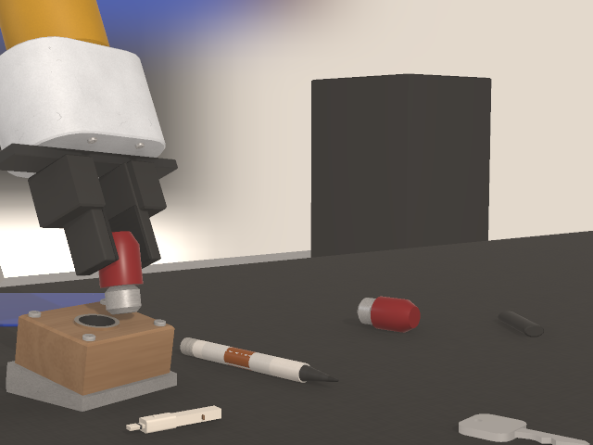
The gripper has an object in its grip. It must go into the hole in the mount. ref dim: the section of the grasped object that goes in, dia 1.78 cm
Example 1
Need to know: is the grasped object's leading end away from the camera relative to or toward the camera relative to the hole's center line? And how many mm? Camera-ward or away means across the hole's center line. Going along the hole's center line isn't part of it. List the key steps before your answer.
Leading end at (124, 313), hole at (97, 320)
Gap along the axis ≈ 2.4 mm
Pushed straight in, it lands at (123, 317)
Its miss has a component of 5.1 px away from the camera
Scale that way ≈ 0.59 px/mm
Offset = 5.1 / 0.59 = 8.6 mm
Final answer: away, 8.6 mm
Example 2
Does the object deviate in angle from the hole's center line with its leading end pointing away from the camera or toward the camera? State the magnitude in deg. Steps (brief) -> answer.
If it were straight, the object would be seen about 73° from end-on
It's seen about 91° from end-on
Its rear end leans 91 - 73 = 18° away from the camera, so its leading end points toward the camera
Final answer: toward, 18°
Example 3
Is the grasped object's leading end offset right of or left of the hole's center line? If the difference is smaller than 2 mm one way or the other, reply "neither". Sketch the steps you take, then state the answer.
Leading end at (124, 313), hole at (97, 320)
Gap along the axis ≈ 2.4 mm
Pushed straight in, it lands at (123, 317)
Its miss has a component of 26.4 px right
Scale that way ≈ 2.01 px/mm
Offset = 26.4 / 2.01 = 13.1 mm
Final answer: right
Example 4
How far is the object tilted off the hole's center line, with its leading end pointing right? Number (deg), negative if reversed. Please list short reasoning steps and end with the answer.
Leading end at (124, 313)
30 mm back along its center line: (118, 254)
If it were straight, that would be at (129, 256)
The difference has a component of 11.1 px left
At about 1.99 px/mm, that's 11.1 / 1.99 = 5.6 mm
Its rear end leans asin(5.6 / 30) = 11° that way, so its leading end points right
Final answer: +11
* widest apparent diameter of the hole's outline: 37 px
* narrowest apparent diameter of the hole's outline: 11 px
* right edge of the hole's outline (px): (115, 322)
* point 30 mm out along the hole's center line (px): (102, 262)
